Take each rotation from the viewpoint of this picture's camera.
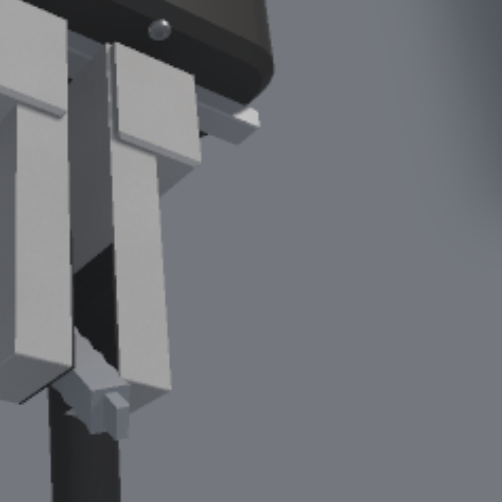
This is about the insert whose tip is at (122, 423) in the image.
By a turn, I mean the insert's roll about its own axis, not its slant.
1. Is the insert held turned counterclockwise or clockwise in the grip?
counterclockwise

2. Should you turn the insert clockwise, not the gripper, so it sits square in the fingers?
yes
